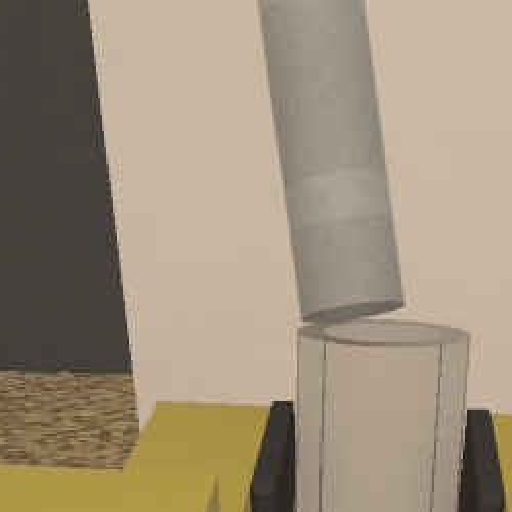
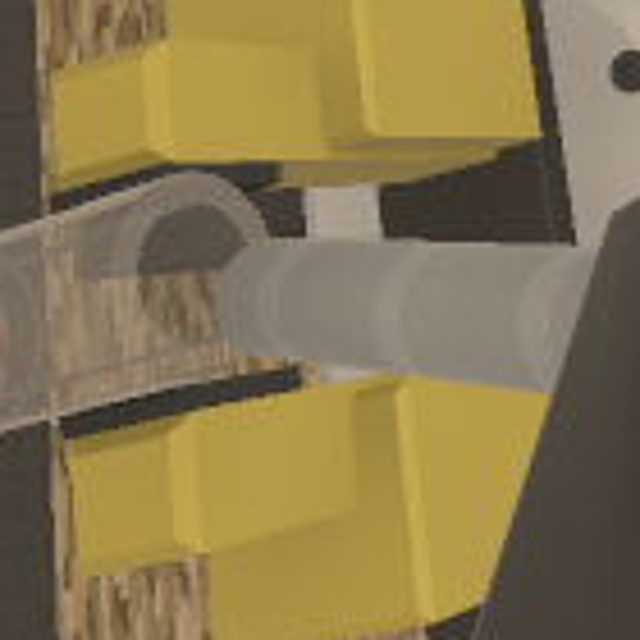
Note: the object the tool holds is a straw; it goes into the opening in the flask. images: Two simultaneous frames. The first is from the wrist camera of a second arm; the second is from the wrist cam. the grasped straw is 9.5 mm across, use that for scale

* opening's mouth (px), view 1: (383, 332)
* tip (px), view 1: (352, 312)
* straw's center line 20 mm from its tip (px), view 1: (322, 92)
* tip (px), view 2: (269, 295)
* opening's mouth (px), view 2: (195, 273)
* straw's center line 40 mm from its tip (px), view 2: (525, 316)
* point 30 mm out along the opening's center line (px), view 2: (454, 196)
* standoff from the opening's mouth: 2.5 mm
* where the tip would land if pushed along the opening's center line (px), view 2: (249, 301)
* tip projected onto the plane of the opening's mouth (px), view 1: (351, 340)
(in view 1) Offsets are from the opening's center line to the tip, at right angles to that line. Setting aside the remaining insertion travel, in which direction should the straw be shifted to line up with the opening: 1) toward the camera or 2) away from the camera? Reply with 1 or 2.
2
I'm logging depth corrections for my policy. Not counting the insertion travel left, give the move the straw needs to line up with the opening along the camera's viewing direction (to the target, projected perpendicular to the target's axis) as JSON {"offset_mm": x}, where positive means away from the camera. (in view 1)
{"offset_mm": 5.2}
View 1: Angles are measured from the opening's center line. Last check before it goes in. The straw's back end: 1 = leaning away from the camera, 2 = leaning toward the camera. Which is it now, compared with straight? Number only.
1
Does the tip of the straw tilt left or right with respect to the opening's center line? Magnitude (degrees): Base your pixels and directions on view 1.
right, 10 degrees
